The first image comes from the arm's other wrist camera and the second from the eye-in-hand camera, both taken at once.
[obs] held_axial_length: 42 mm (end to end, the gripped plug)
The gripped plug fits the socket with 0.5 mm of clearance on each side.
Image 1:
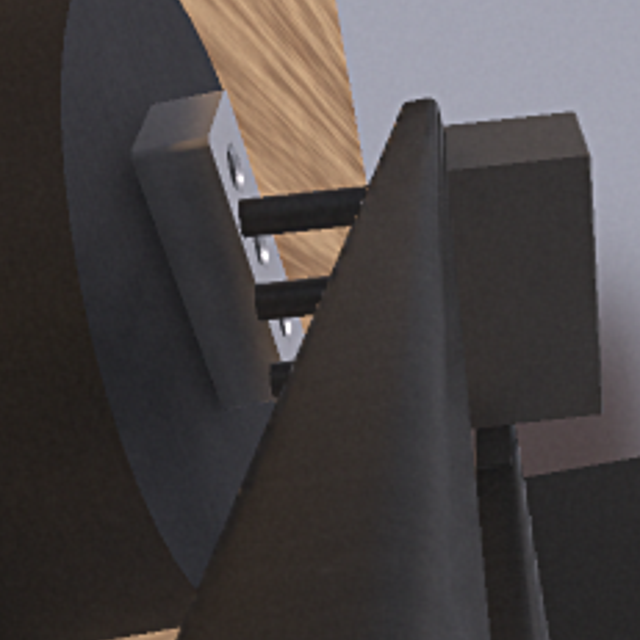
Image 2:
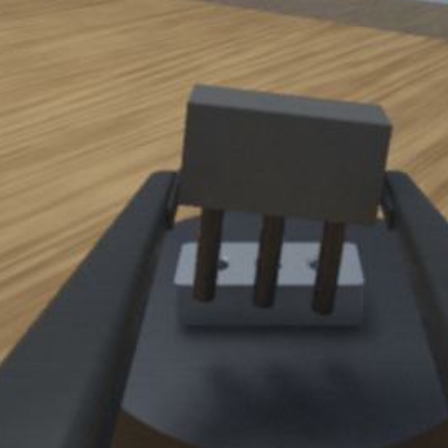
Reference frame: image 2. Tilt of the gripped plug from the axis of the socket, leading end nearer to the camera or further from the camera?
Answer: Nearer

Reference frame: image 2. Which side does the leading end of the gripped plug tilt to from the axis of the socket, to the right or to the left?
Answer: Left

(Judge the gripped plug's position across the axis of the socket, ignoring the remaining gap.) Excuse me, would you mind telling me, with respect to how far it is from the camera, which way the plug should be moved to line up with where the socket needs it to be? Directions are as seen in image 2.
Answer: Farther from the camera

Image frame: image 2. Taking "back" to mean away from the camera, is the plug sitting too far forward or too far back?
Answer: too far forward

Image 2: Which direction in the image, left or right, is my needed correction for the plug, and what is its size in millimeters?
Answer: Right, 1.3 mm

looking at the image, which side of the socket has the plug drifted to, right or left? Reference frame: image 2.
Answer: left

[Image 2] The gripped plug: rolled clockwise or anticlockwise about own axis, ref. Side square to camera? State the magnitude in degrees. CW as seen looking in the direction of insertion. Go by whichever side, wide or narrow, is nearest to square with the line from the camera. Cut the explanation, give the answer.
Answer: Anticlockwise, 4°

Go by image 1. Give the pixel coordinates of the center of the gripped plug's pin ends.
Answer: (257, 302)

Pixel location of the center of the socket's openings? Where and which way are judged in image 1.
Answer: (260, 245)

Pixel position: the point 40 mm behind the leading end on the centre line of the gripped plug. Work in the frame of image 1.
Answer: (573, 267)

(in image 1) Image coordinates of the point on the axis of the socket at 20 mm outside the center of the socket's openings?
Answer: (402, 217)

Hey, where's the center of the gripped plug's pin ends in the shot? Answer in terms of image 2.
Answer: (263, 302)

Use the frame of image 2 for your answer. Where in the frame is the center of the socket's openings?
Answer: (269, 262)

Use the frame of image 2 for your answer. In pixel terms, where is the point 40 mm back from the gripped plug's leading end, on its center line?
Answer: (288, 114)

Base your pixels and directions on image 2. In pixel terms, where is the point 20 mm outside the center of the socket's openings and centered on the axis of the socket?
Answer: (269, 182)

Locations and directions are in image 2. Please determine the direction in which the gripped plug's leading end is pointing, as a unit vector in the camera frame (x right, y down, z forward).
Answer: [-0.12, 0.96, 0.24]

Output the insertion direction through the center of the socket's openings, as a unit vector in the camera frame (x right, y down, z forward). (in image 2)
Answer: [0.00, 0.96, 0.29]

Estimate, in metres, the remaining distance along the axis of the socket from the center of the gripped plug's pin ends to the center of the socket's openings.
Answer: 0.0019 m

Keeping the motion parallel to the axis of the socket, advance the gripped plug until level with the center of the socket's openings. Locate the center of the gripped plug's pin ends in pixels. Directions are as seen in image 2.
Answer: (263, 310)

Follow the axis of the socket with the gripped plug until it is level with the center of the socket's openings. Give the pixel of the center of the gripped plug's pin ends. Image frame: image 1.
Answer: (242, 305)

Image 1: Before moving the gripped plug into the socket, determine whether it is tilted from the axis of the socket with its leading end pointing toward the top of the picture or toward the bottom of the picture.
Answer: Up

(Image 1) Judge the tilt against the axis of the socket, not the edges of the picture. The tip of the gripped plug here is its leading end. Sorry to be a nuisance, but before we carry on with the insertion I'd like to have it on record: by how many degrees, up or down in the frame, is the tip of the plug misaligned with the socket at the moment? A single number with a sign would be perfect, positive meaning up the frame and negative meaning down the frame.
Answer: +5°

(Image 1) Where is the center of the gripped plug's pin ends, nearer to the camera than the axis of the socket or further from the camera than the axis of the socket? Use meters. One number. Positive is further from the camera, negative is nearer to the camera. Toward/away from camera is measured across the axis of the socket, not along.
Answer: -0.0162
